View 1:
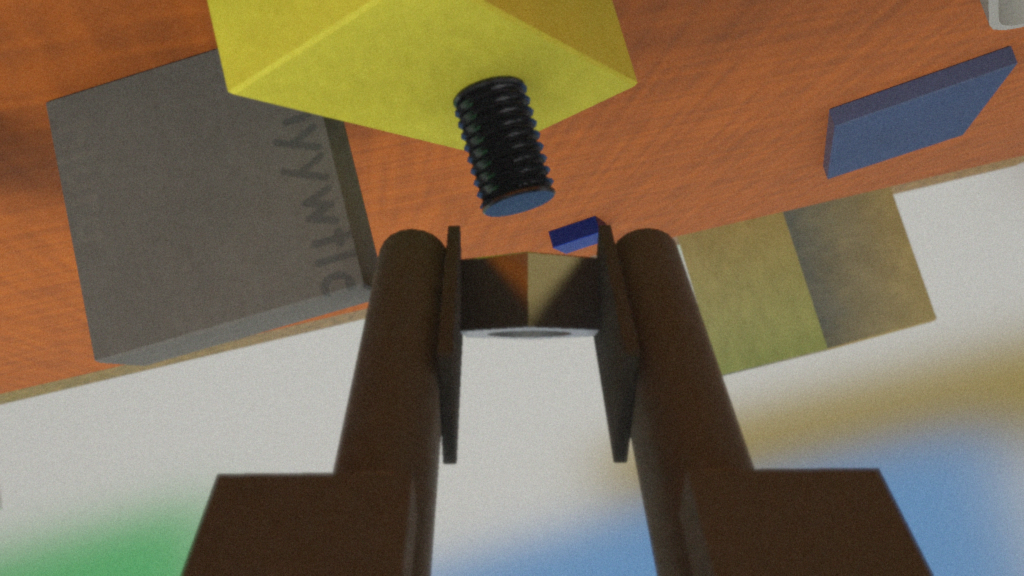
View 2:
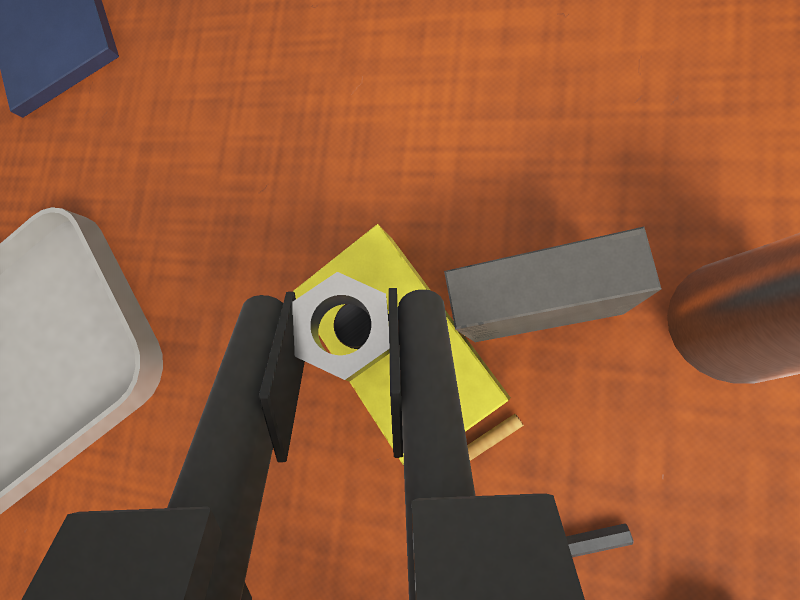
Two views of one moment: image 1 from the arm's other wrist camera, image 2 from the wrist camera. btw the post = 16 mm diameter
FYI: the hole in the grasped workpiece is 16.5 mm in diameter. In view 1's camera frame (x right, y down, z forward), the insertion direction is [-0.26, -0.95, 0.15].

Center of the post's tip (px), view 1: (519, 204)

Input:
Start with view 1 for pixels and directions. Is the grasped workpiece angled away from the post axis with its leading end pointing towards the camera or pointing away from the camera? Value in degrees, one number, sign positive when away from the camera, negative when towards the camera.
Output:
0
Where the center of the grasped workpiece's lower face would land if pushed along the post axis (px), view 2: (360, 334)

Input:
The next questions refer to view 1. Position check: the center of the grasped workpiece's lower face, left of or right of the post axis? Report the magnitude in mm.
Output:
Left, 1.4 mm

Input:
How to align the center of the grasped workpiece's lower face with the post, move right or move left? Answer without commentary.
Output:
Right
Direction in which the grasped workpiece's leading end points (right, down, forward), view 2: [0.00, 0.19, 0.98]
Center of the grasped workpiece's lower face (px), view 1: (529, 264)
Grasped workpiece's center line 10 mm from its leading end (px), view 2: (342, 326)
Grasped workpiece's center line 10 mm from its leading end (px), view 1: (529, 315)
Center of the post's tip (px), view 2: (355, 324)
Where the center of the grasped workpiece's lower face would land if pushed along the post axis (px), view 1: (511, 201)

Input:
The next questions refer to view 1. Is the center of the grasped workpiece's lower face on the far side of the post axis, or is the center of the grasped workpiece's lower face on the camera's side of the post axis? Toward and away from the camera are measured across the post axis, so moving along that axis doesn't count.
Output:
Camera's side

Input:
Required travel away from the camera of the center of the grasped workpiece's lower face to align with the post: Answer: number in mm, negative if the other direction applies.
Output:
3.7
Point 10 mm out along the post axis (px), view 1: (532, 251)
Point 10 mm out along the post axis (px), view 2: (344, 320)
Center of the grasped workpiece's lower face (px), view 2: (346, 331)

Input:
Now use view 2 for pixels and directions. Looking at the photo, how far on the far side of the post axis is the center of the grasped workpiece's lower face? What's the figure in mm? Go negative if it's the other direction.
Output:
-2.8
